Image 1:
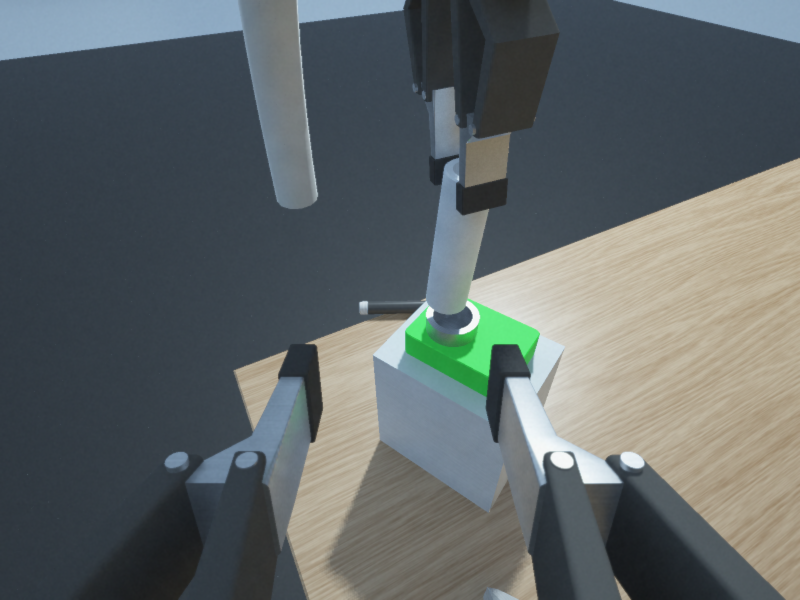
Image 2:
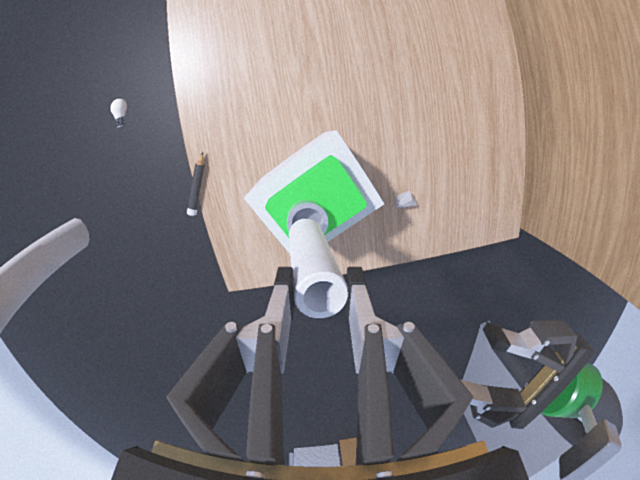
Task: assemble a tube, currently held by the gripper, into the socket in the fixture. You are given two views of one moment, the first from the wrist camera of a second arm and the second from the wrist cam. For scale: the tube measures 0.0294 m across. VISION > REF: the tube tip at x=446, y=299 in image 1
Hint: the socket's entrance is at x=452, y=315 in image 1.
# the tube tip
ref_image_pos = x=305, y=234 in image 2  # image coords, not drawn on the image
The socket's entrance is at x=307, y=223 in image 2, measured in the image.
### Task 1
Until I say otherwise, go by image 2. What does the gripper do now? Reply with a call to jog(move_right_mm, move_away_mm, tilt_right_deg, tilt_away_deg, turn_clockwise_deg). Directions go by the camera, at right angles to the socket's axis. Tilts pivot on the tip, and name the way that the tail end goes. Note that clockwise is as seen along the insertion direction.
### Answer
jog(2.3, -5.3, -4, 3, 0)
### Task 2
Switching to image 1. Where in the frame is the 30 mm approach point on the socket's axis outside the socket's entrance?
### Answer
x=455, y=284
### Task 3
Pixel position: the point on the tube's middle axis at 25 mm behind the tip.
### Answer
x=451, y=273
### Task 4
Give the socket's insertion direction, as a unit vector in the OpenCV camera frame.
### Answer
[0.01, 0.73, 0.68]
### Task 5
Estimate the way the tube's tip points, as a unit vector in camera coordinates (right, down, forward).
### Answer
[-0.07, 0.70, 0.71]
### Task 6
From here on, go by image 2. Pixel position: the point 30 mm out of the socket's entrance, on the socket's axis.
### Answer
x=308, y=234
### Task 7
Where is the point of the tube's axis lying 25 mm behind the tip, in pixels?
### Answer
x=308, y=244
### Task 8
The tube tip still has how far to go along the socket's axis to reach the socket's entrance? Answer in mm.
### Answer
15.9 mm
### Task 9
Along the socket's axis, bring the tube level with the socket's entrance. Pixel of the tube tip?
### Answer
x=305, y=228
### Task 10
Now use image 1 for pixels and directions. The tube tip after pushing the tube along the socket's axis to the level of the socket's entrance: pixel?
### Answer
x=445, y=314
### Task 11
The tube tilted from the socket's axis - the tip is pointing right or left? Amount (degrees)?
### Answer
4.5 degrees left
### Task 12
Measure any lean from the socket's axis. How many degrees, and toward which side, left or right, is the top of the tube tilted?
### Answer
4.5 degrees, right
